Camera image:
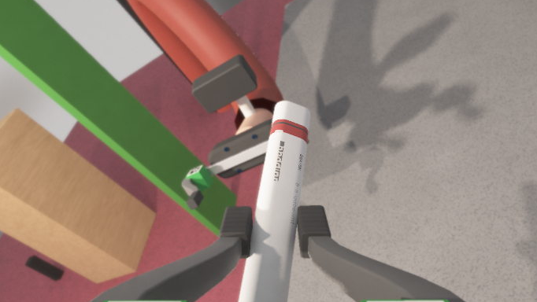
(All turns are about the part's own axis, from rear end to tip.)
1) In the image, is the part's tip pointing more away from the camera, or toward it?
away

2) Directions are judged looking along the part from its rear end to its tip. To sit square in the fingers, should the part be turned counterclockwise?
yes

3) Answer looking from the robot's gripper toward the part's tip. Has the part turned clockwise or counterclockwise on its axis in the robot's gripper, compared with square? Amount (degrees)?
clockwise, 22.7 degrees

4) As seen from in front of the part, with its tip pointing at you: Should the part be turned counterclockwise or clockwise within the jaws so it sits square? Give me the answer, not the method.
clockwise

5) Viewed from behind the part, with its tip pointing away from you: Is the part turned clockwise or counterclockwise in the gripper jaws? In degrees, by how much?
clockwise, 22.7 degrees
